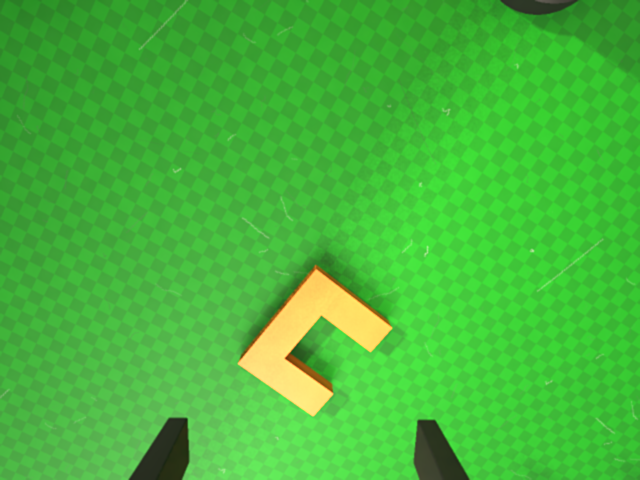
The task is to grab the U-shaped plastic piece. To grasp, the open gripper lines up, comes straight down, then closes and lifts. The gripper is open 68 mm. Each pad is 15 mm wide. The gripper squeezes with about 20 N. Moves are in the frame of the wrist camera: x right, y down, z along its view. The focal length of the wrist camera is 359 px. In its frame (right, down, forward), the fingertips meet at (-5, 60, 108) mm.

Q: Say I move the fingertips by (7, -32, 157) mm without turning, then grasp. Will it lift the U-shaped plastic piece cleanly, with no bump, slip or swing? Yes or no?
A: No

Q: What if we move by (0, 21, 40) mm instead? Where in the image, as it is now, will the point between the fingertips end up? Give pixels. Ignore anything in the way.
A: (307, 437)

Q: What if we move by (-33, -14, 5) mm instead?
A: (200, 385)

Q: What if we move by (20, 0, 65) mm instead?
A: (350, 364)
